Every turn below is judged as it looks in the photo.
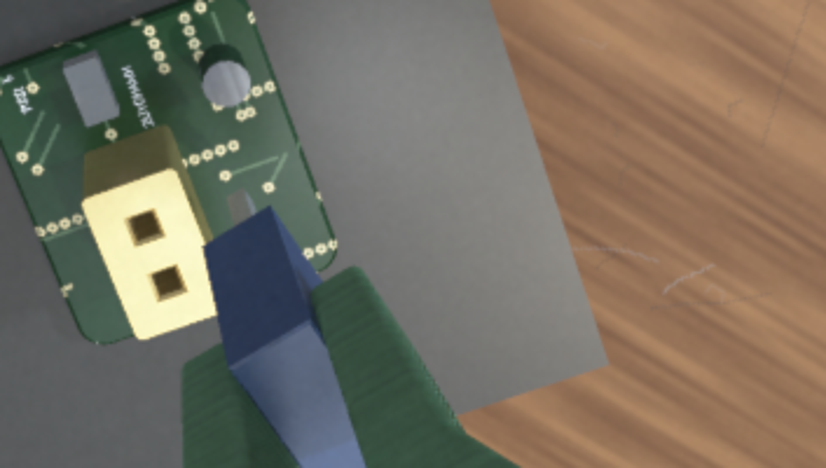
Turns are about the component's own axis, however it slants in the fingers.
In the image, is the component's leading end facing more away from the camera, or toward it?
away
